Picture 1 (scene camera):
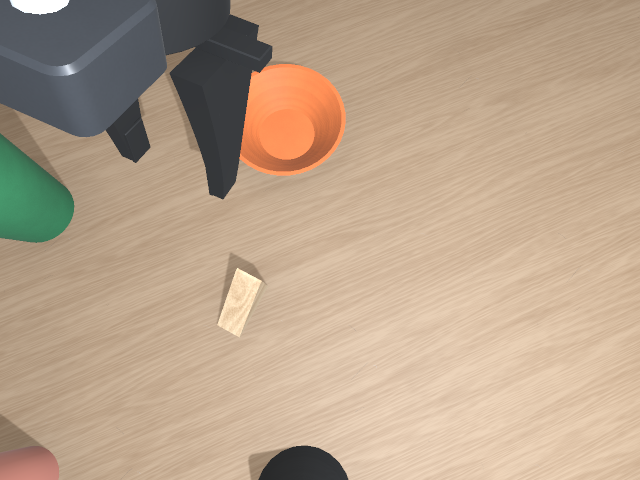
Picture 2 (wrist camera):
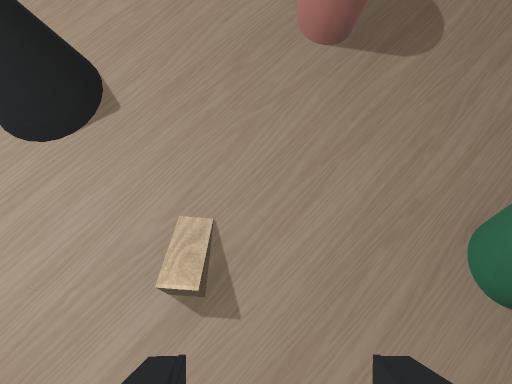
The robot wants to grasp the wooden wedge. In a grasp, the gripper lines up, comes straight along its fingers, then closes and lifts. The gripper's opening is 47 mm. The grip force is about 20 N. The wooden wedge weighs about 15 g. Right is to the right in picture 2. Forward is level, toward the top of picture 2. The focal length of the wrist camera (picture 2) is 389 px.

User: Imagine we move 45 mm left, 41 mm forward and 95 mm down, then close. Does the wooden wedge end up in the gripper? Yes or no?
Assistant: No

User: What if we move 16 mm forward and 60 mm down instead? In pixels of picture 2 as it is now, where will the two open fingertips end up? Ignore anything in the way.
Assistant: (207, 321) and (321, 321)

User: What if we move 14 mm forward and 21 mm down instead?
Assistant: (197, 323) and (346, 323)
